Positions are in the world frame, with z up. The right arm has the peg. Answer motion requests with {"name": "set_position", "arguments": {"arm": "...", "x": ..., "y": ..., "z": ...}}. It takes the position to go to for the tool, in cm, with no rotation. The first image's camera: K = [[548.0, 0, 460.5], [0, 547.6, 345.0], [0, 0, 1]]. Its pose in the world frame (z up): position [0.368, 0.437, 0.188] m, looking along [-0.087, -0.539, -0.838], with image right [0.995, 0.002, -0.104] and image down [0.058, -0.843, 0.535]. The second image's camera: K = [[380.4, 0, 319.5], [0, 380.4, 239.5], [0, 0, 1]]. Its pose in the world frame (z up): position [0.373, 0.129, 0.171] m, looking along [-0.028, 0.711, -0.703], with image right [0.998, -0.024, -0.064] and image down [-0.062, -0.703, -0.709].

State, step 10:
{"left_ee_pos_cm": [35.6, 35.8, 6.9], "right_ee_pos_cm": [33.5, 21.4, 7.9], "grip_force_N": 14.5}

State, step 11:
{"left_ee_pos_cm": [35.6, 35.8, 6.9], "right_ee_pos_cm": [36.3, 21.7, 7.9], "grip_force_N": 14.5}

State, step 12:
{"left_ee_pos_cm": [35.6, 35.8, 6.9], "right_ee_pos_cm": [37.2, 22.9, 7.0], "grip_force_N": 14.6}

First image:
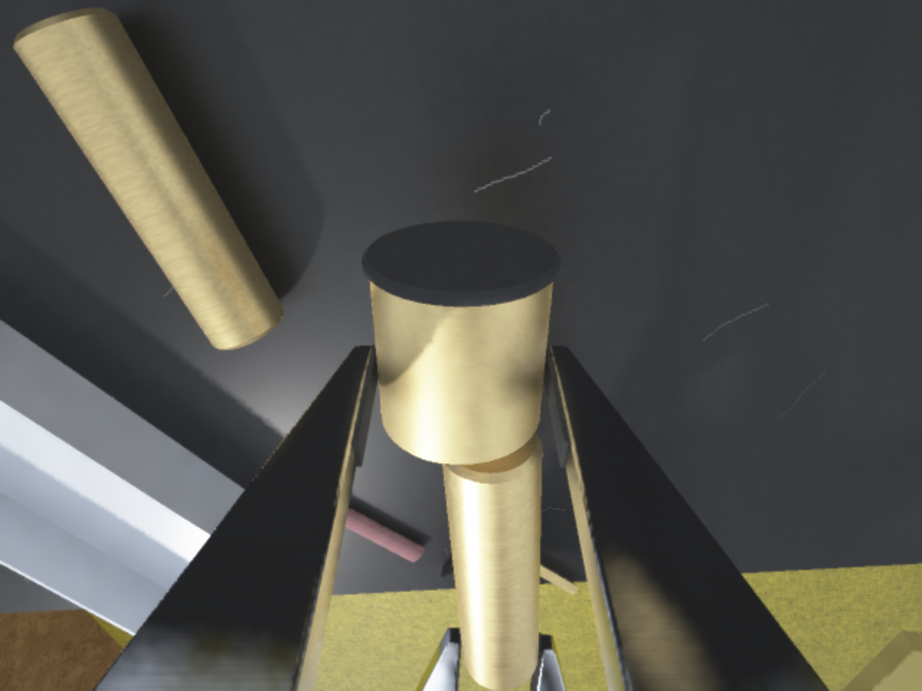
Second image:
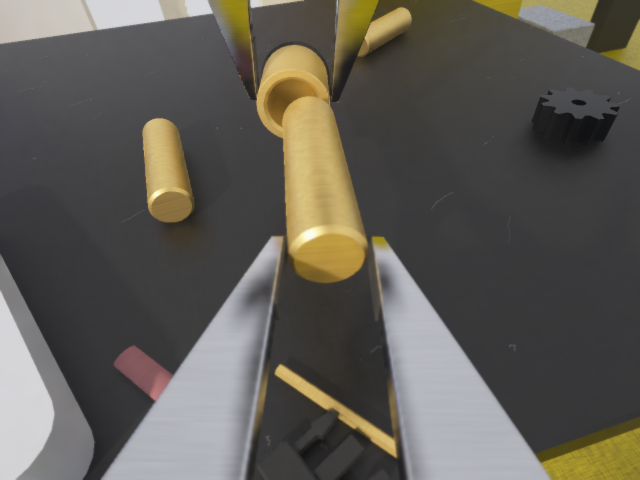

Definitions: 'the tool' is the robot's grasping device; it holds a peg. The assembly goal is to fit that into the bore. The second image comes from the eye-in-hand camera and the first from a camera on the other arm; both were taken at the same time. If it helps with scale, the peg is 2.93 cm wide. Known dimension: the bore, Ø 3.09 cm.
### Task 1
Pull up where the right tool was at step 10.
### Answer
[33.5, 21.4, 7.9]
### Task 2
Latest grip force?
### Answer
14.6 N
